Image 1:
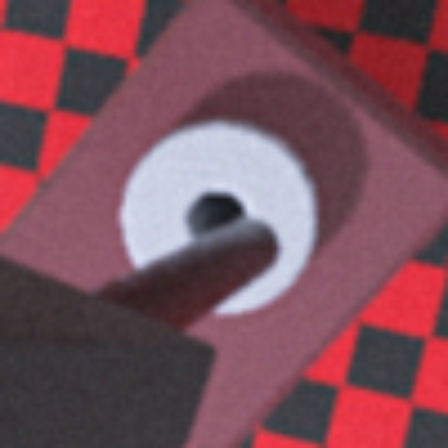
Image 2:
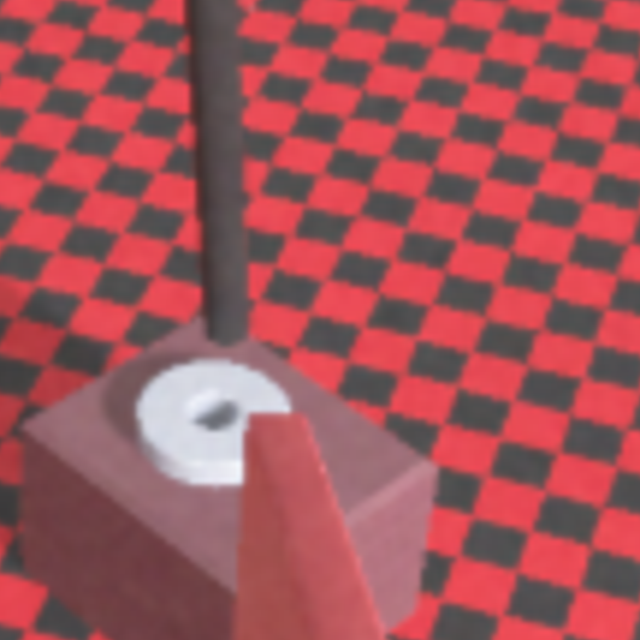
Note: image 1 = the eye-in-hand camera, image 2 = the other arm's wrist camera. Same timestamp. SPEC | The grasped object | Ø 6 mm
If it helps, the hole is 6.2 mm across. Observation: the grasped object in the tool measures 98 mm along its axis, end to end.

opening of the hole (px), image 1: [218, 219]
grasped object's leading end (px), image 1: [249, 248]
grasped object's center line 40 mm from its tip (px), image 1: [142, 310]
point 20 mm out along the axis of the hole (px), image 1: [197, 257]
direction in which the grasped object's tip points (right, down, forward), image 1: [0.37, -0.10, 0.92]
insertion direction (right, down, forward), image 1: [0.26, -0.17, 0.95]
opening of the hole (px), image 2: [213, 411]
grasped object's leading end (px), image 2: [227, 328]
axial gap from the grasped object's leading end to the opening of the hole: 11 mm
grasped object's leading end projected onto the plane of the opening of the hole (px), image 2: [223, 390]
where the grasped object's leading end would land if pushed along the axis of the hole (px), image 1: [257, 228]
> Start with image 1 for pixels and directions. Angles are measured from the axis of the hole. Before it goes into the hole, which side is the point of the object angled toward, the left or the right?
It's angled toward the right.
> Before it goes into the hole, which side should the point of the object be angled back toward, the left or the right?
It should be angled back toward the left.
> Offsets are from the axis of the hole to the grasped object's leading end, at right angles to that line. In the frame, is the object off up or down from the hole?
down
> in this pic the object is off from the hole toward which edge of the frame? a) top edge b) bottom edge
b
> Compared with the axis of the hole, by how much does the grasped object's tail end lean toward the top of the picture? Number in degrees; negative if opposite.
3.9
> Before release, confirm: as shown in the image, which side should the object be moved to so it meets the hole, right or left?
Left
